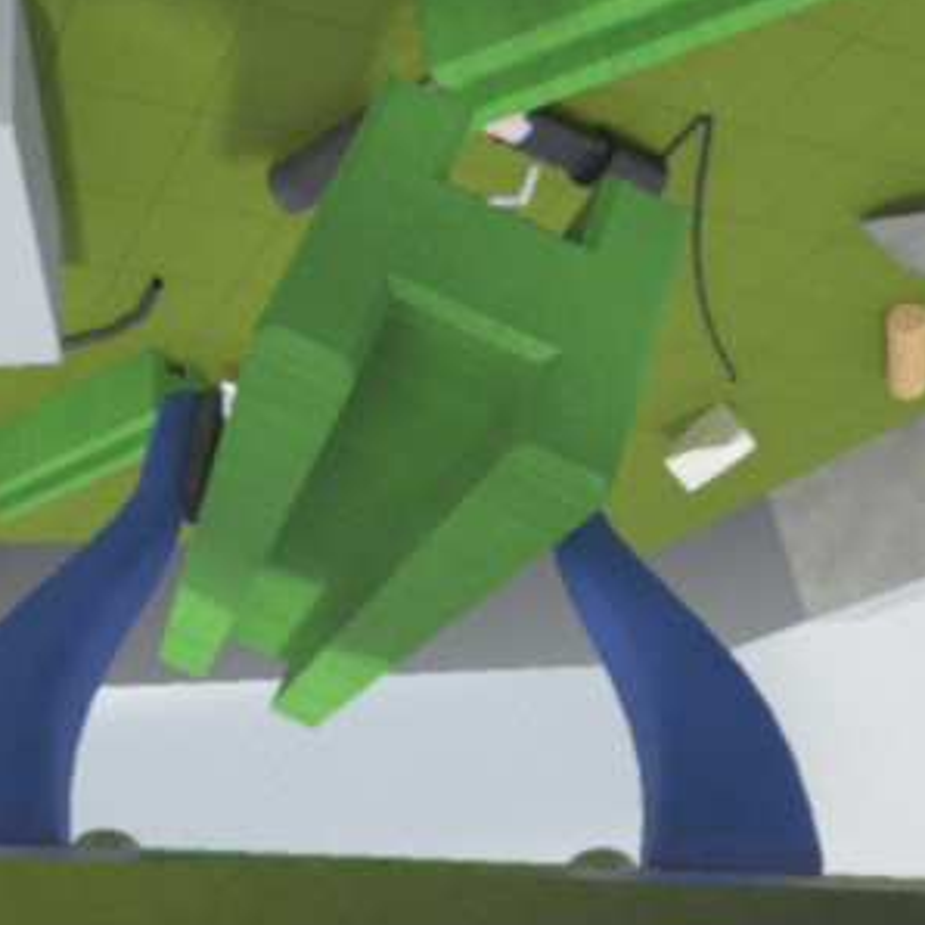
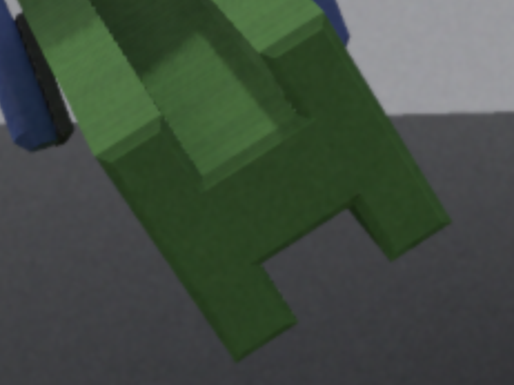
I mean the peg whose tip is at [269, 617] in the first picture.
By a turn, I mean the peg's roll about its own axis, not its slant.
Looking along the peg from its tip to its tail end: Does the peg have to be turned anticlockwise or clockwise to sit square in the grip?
Clockwise
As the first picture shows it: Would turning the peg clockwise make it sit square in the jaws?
No
